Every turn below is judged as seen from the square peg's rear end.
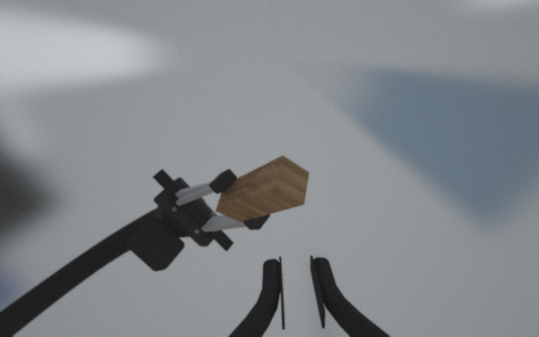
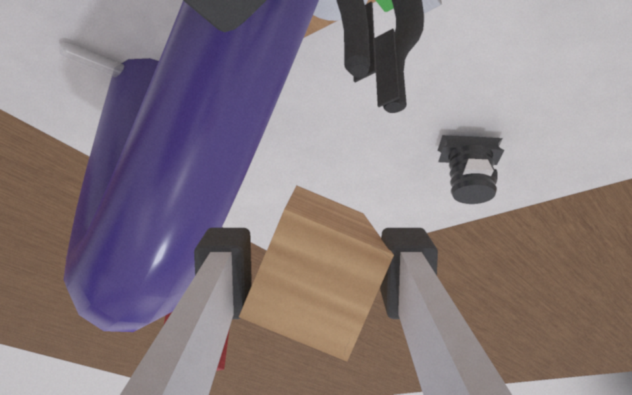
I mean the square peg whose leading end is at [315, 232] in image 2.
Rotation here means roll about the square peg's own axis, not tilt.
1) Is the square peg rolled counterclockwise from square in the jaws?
No
